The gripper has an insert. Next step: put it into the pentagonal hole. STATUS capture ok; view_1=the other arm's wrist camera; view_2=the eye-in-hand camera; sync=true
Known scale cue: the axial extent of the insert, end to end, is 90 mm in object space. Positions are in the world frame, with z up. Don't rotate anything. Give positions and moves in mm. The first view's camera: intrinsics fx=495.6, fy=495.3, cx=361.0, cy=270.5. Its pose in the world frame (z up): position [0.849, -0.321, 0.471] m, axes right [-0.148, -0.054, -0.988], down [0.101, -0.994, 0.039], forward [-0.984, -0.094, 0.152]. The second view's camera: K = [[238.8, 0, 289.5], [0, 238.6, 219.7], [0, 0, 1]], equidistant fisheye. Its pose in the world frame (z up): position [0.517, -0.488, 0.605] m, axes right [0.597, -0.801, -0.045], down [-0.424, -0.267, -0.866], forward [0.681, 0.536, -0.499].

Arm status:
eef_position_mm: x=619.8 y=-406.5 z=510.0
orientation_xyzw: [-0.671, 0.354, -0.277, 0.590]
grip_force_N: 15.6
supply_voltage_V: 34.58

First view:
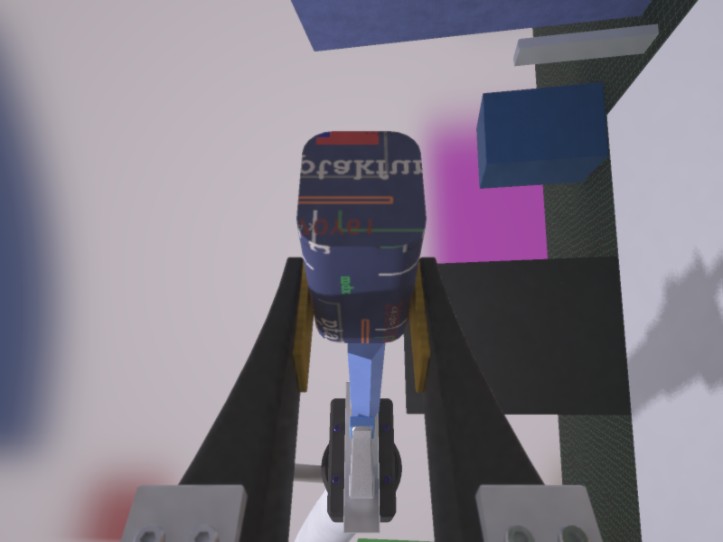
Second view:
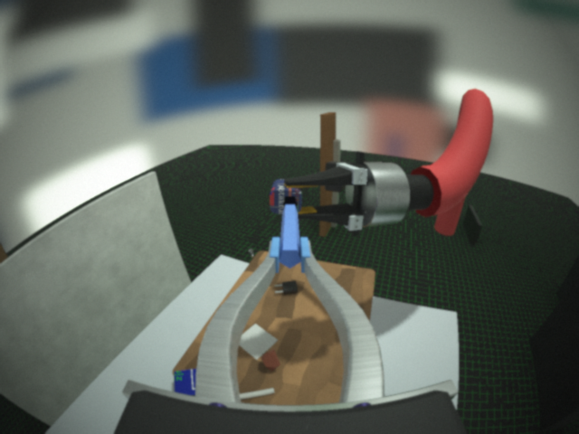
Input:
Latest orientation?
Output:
[-0.671, 0.354, -0.277, 0.590]

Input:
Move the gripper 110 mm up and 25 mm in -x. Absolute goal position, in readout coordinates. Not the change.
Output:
x=594.8 y=-406.5 z=620.0
